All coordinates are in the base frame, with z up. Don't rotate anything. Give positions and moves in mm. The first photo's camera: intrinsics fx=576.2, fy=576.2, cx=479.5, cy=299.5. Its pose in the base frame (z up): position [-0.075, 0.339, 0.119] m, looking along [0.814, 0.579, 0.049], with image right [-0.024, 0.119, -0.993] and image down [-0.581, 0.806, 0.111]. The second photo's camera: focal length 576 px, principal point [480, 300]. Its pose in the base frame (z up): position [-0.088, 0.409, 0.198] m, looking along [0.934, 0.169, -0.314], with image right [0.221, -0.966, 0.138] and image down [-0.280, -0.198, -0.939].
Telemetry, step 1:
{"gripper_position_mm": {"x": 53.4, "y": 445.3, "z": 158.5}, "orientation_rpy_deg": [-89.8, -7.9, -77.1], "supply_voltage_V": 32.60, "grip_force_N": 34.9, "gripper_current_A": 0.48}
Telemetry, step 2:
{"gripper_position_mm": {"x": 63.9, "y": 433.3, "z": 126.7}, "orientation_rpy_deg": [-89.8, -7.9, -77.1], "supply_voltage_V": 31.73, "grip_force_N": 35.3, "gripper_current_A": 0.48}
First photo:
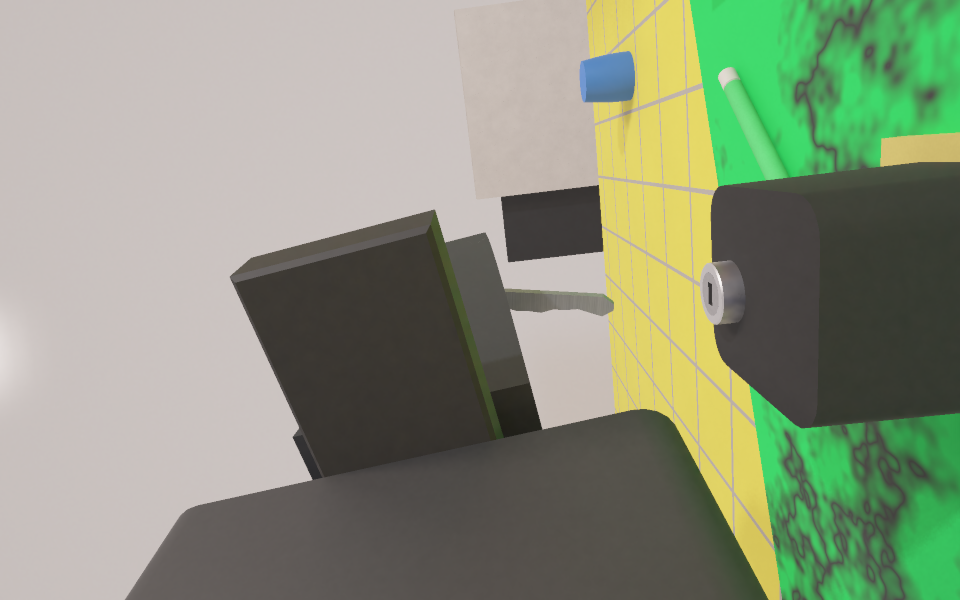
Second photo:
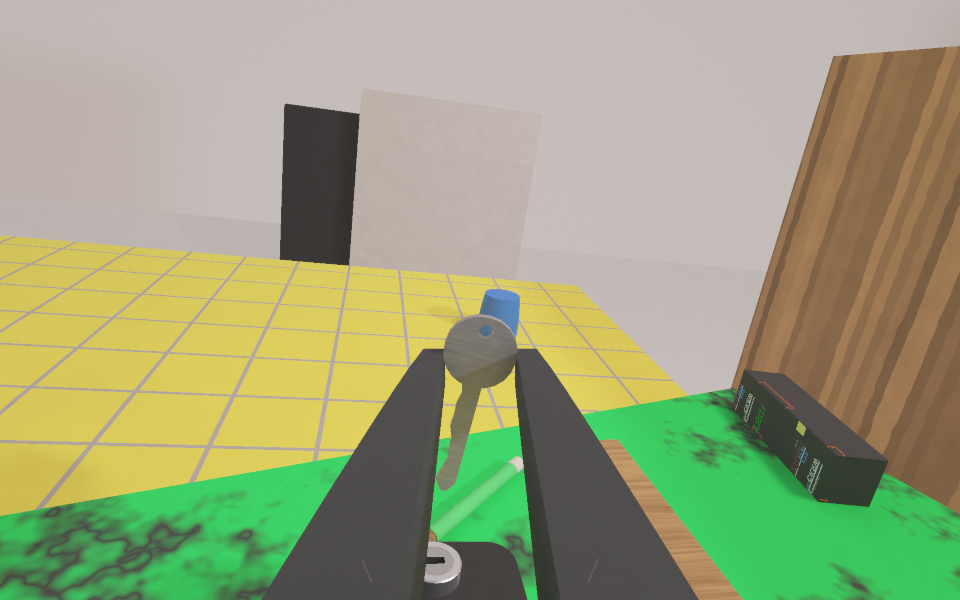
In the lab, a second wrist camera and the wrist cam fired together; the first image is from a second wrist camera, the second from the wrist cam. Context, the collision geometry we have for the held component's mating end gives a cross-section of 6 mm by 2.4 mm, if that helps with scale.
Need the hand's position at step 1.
{"x": 53.4, "y": 445.3, "z": 158.5}
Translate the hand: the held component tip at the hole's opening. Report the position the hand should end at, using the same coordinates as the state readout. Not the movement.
{"x": 63.6, "y": 432.6, "z": 100.4}
